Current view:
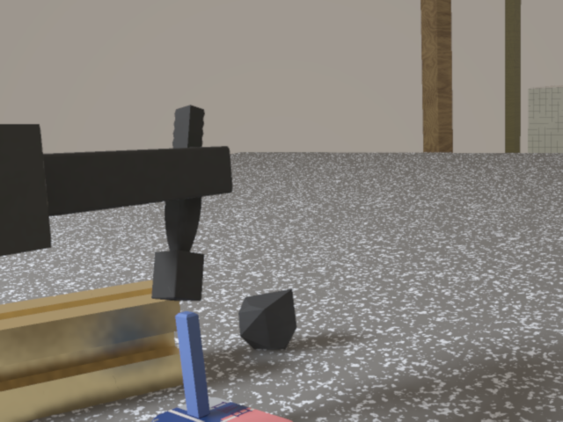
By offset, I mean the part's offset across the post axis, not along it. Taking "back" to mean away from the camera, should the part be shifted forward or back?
forward

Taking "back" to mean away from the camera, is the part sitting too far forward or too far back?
too far back

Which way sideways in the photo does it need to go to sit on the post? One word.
right

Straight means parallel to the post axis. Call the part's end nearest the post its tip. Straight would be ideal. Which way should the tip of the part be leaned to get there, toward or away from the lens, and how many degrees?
Away from the lens, 14.5°

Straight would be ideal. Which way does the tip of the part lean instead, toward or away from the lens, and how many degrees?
Toward the lens, 14.5°

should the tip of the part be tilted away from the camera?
yes

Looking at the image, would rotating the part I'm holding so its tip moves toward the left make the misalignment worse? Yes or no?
Yes

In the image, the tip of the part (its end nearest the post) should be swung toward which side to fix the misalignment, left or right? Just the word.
right

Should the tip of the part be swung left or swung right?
It should be swung right.
